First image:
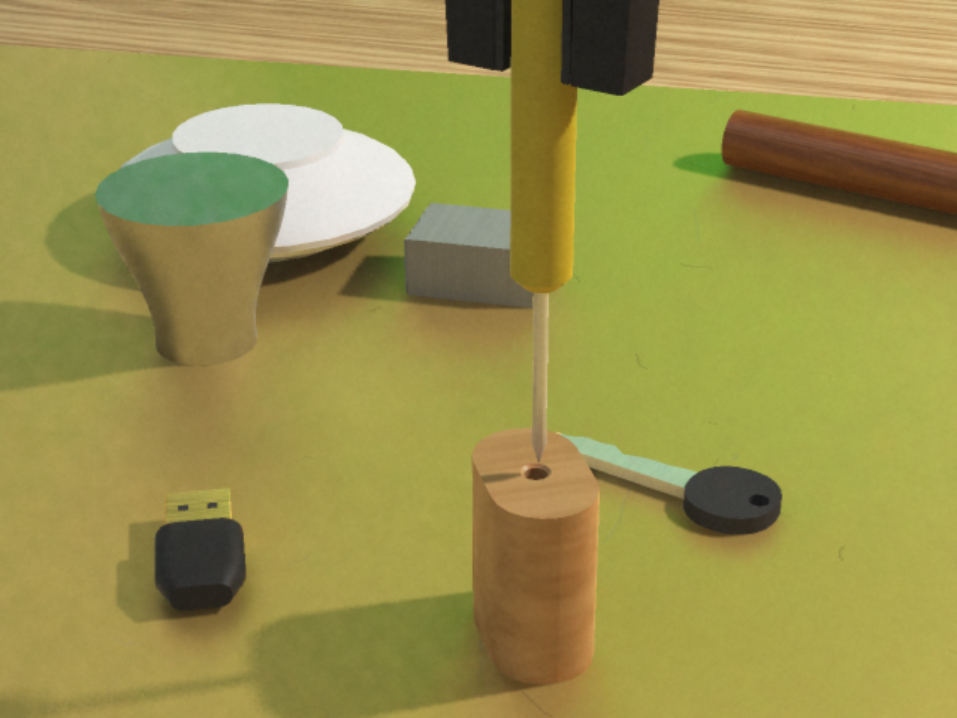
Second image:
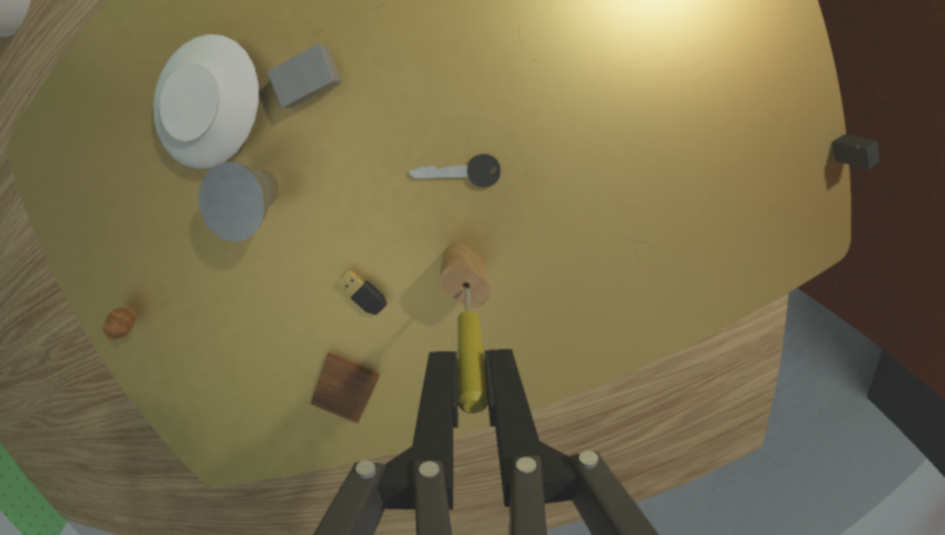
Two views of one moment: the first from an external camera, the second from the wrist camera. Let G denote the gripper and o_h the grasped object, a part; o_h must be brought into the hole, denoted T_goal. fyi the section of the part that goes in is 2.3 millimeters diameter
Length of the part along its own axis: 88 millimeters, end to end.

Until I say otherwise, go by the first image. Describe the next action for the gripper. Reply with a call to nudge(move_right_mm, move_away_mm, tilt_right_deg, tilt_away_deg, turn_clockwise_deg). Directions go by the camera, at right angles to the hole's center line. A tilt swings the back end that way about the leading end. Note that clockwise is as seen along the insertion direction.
nudge(-0.5, 0.1, 0, 0, 0)
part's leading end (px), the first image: (538, 461)
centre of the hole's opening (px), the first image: (535, 471)
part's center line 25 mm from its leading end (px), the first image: (540, 323)
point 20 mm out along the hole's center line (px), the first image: (537, 363)
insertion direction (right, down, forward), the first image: [0.00, 0.88, 0.48]
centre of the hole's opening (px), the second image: (465, 286)
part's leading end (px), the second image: (466, 287)
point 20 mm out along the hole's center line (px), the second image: (466, 304)
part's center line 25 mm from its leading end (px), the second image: (467, 311)
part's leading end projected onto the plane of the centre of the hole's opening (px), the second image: (466, 286)
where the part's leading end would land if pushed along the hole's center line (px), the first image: (538, 472)
